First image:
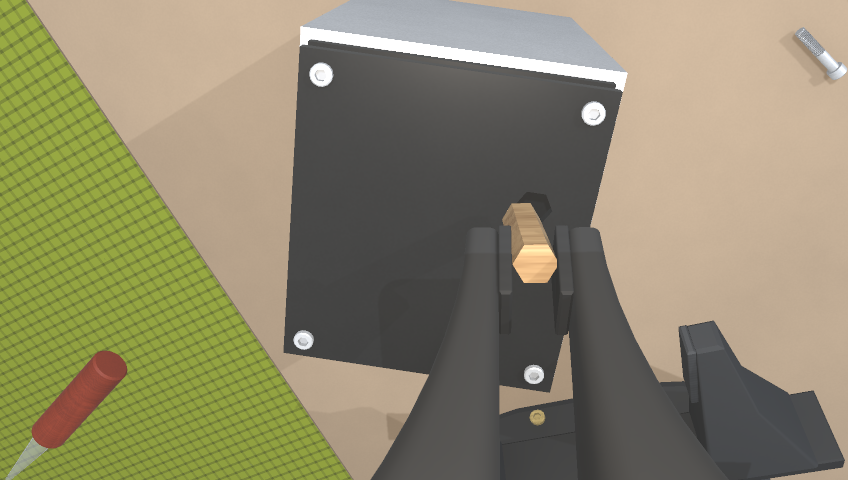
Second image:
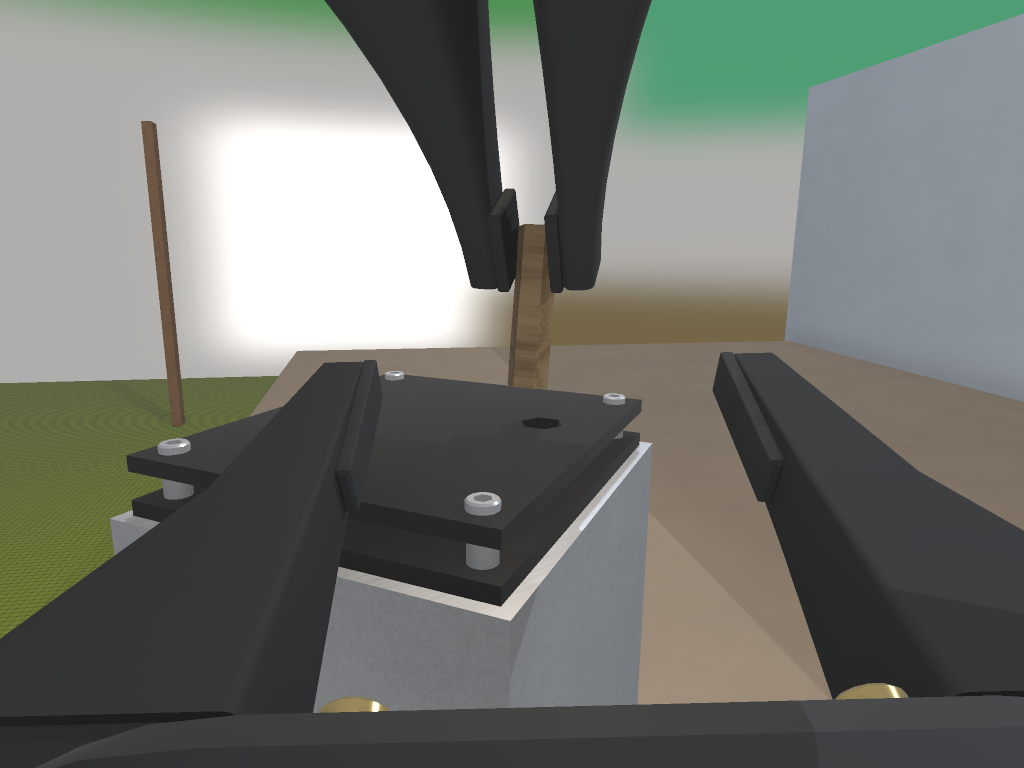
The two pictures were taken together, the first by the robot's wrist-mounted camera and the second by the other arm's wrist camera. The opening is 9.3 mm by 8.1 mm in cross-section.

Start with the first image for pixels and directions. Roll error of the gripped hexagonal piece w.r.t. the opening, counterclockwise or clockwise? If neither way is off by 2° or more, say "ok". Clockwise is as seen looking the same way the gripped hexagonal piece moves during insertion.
Counterclockwise

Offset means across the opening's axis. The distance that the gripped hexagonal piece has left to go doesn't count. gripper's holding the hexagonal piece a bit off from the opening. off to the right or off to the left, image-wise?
to the left

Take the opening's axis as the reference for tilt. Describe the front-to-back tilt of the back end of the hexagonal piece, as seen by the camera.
Leaning toward the camera

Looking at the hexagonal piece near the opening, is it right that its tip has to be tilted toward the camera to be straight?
Yes

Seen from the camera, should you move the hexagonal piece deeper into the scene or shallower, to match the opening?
Deeper

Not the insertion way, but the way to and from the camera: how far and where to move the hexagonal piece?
1 mm farther from the camera

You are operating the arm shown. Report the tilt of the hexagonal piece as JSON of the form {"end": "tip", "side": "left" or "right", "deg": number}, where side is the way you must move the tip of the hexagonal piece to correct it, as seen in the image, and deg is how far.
{"end": "tip", "side": "right", "deg": 3}

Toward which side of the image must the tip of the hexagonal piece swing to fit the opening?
Right
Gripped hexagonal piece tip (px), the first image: (520, 219)
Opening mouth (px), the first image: (533, 208)
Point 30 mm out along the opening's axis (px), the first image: (543, 261)
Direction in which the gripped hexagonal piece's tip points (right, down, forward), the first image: [0.05, -0.28, 0.96]
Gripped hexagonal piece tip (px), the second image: (527, 386)
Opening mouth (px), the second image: (541, 423)
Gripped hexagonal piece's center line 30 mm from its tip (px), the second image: (537, 243)
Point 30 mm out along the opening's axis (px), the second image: (544, 281)
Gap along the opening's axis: 8 mm
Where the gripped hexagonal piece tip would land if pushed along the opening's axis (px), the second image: (526, 421)
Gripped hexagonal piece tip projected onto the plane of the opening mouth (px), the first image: (519, 207)

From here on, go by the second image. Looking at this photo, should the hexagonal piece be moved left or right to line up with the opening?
It should be moved right.

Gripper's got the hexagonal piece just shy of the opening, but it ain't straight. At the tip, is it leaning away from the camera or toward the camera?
Toward
